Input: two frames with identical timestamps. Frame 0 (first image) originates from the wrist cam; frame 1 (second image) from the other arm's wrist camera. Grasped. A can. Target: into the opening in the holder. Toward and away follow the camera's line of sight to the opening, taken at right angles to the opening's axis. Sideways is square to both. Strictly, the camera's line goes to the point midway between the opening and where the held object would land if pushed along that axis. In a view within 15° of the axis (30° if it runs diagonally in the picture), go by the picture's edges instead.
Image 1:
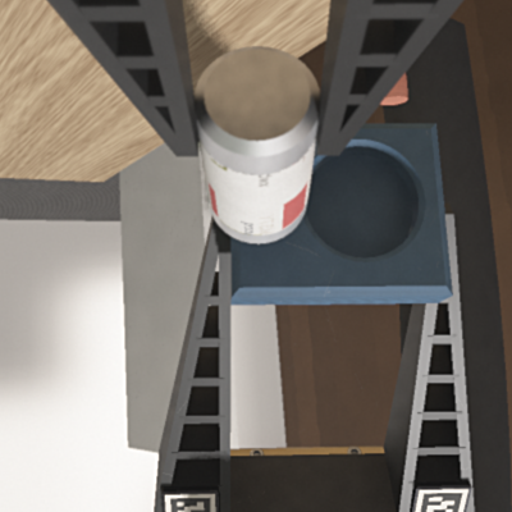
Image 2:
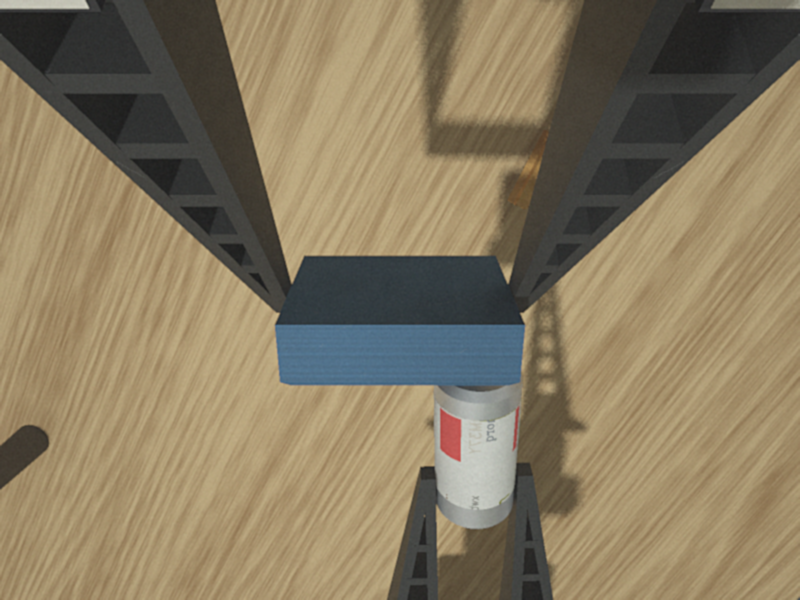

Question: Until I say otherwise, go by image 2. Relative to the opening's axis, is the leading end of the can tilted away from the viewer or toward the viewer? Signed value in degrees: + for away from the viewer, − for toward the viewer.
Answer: -8
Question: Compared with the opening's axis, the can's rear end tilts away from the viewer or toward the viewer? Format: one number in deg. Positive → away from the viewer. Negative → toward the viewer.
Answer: 8
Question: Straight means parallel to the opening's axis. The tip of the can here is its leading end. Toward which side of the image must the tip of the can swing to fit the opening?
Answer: Right
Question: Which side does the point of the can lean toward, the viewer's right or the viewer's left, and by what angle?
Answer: The viewer's left, 2°
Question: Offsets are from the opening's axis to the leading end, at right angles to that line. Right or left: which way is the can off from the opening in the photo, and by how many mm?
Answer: Right, 25.9 mm
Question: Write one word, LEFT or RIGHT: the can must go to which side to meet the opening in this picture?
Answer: LEFT
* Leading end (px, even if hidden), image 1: [258, 199]
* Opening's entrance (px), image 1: [362, 199]
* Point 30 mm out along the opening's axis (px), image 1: [386, 162]
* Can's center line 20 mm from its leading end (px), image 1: [257, 163]
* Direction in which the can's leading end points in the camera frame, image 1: [0.01, 0.46, 0.89]
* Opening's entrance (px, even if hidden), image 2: [377, 341]
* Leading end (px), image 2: [478, 368]
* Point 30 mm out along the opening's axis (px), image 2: [378, 438]
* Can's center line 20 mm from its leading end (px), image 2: [476, 426]
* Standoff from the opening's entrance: 6.7 mm
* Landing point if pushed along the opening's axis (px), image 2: [479, 344]
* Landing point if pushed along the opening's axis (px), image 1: [257, 206]
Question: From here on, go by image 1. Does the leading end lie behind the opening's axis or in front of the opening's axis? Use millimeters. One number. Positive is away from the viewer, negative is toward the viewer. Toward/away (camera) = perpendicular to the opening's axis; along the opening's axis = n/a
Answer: -11.8
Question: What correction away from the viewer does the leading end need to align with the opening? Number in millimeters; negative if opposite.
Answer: 11.8
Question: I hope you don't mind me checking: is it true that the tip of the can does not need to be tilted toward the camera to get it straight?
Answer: Yes
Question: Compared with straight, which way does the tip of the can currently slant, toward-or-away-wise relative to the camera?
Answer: Toward the camera
